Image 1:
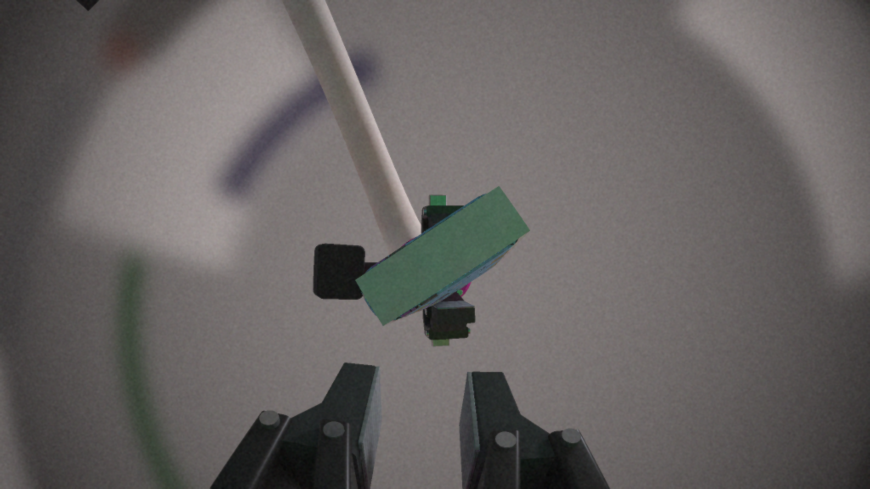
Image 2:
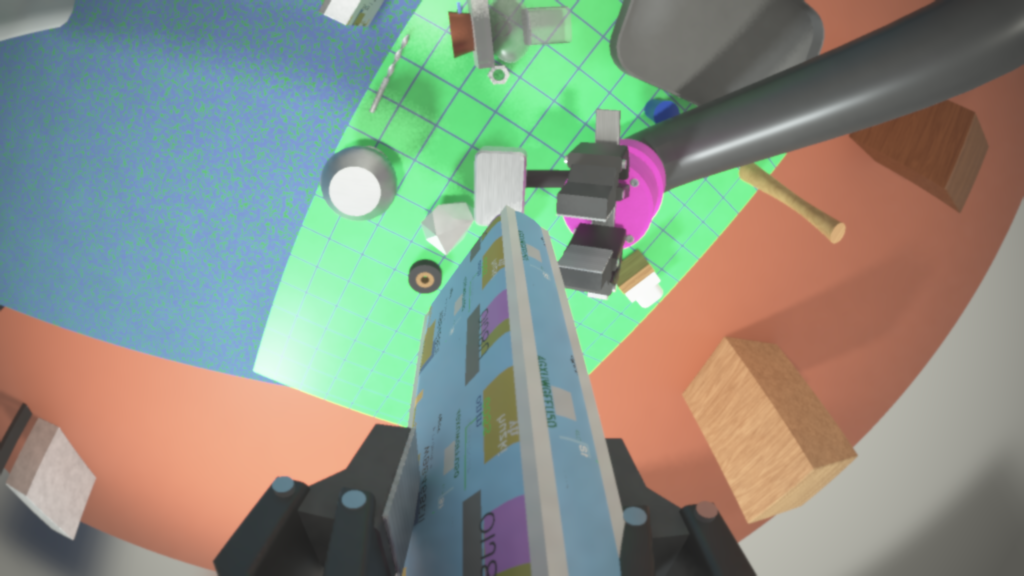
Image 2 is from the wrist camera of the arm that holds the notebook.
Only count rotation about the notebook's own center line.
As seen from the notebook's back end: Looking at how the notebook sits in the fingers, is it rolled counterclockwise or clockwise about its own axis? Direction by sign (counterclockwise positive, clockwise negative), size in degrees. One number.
-32.1
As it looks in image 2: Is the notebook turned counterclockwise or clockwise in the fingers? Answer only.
Clockwise
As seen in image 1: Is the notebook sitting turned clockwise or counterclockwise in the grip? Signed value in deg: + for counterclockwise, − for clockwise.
32.1
